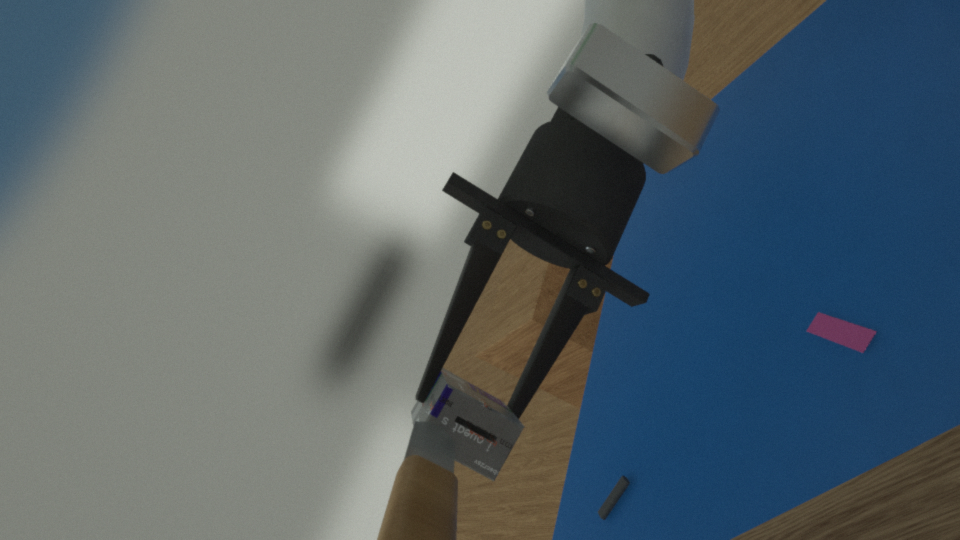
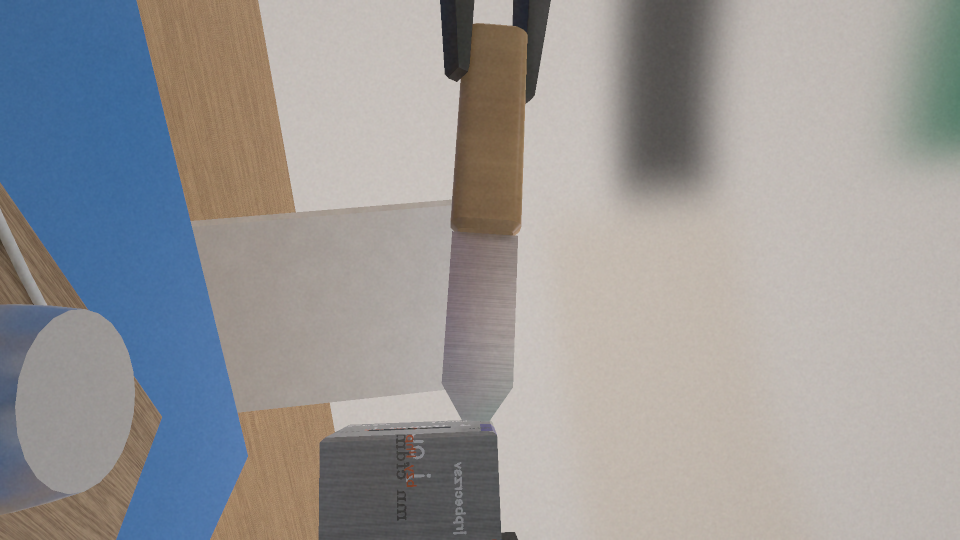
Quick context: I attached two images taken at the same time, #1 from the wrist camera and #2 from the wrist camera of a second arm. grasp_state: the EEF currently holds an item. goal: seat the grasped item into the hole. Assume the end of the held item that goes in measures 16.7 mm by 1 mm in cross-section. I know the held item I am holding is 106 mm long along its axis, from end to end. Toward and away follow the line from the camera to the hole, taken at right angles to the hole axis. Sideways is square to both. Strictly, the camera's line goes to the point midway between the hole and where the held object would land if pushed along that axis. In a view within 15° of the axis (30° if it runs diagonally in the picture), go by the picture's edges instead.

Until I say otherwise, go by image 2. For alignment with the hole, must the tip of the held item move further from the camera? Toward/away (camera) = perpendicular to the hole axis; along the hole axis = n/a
no

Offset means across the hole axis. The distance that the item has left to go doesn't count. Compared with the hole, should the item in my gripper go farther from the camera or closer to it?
It should go closer to the camera.

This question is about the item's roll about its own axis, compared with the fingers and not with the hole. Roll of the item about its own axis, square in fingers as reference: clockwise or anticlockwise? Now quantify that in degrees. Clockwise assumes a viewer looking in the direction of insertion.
29° clockwise

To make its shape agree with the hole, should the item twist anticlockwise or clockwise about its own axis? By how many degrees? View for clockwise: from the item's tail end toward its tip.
3° clockwise

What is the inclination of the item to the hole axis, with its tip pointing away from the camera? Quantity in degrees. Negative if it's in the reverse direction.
-6

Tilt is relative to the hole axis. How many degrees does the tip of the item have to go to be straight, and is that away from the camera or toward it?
6°, away from the camera

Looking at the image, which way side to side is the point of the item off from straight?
Left

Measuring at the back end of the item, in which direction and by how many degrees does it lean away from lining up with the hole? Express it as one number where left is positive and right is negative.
-6°

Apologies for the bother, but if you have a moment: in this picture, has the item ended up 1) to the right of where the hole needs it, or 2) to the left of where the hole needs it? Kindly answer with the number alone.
1

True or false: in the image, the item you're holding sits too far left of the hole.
False
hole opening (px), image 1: [475, 429]
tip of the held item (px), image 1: [435, 425]
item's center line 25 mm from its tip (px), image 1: [431, 451]
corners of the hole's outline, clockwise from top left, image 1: [457, 415], [497, 437], [494, 443], [454, 421]
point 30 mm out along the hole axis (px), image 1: [490, 455]
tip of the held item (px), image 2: [475, 420]
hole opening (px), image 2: [409, 428]
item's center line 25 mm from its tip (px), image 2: [481, 313]
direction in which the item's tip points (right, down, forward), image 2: [-0.05, 0.96, -0.28]
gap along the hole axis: 0.5 mm
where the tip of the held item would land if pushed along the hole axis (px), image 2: [475, 423]
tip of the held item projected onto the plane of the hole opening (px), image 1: [435, 425]

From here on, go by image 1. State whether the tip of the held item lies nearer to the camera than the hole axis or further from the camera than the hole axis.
nearer
